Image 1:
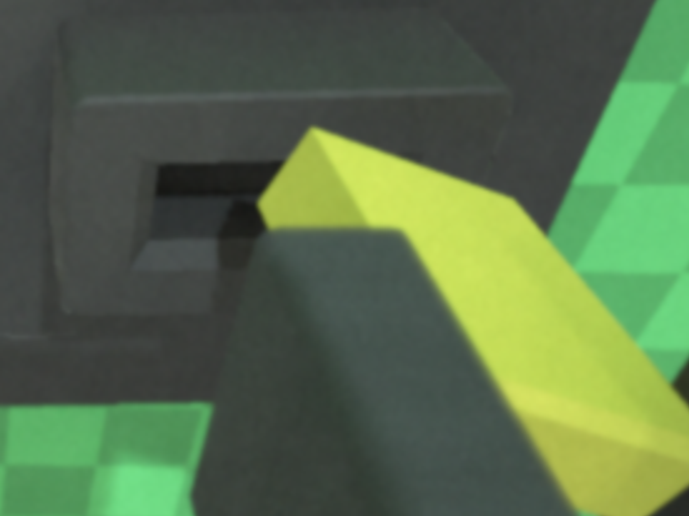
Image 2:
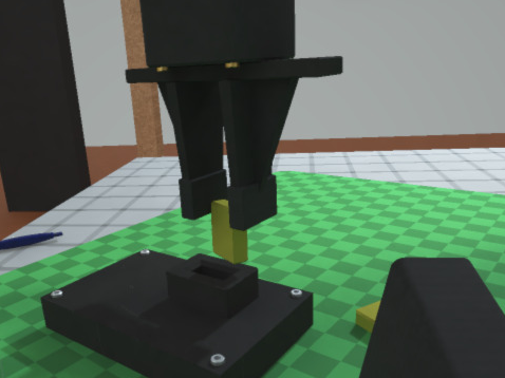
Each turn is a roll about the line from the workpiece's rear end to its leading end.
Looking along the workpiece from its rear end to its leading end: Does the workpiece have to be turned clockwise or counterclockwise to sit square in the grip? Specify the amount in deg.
Counterclockwise, 21 degrees

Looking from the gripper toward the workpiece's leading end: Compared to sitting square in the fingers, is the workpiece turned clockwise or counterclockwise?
Clockwise

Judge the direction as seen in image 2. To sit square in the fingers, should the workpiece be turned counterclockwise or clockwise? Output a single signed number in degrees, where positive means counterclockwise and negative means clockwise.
21
